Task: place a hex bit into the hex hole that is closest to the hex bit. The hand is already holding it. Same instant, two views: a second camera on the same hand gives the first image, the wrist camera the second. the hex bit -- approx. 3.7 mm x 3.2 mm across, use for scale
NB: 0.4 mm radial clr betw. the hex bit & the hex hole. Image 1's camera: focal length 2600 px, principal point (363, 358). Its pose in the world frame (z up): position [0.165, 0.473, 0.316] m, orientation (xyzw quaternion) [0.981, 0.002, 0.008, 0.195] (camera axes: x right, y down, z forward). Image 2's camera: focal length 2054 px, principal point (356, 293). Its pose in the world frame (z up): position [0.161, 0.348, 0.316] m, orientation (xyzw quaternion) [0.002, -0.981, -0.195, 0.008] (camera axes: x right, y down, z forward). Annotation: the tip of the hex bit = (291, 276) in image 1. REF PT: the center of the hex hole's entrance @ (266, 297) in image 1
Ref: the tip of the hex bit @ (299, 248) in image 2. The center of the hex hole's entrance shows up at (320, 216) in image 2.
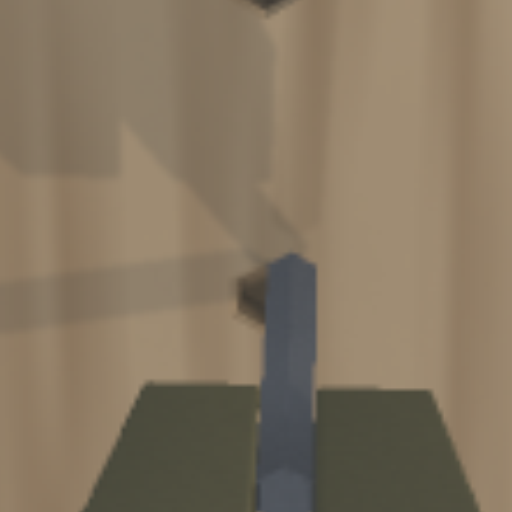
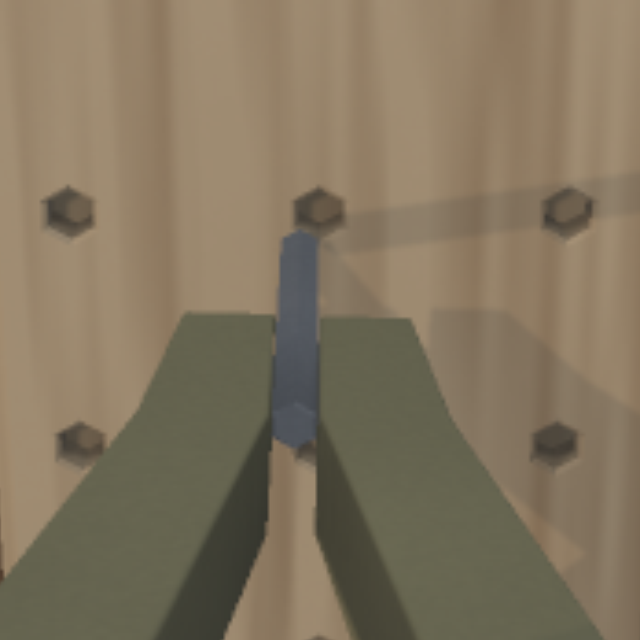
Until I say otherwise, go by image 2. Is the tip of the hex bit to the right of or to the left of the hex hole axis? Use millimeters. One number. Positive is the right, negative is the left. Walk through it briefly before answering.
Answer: Tip at (299, 248), hex hole at (320, 216)
Gap along the axis ≈ 1.9 mm
Pushed straight in, it lands at (300, 240)
Its miss has a component of 19.6 px to the left
Scale that way ≈ 11.67 px/mm
Offset = 19.6 / 11.67 = 1.7 mm
Answer: -1.7
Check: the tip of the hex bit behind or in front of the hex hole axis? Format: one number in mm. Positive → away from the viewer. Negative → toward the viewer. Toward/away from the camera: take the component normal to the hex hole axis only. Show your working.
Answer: Image 2: tip at (299, 248), hex hole at (320, 216)
Image 1: tip at (291, 276), hex hole at (266, 297)
Let g be the gap along the axis, d the offset away from image 2's camera, and s the offset to the right in image 2
s ≈ -1.7 mm
In image 2 it looks 2.8 mm out along the axis: 0.35 g + 0.94 d + 0.01 s = 2.8
In image 1 it looks -1.5 mm out along the axis: 0.36 g - 0.93 d + 0.04 s = -1.5
Solving: g = 1.9 mm, d = 2.3 mm
Answer: 2.3
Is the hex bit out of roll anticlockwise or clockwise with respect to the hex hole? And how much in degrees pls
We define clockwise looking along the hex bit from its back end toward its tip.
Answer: 2° clockwise
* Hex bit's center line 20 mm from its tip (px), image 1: (288, 395)
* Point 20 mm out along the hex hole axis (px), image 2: (319, 307)
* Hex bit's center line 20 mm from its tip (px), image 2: (296, 344)
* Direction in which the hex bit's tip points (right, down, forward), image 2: [-0.01, -0.38, 0.92]
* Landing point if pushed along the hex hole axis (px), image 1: (291, 266)
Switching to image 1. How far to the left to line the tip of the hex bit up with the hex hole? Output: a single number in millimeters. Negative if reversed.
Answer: 1.6
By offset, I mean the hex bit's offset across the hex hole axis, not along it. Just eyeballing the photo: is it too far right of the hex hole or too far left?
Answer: It's too far right.
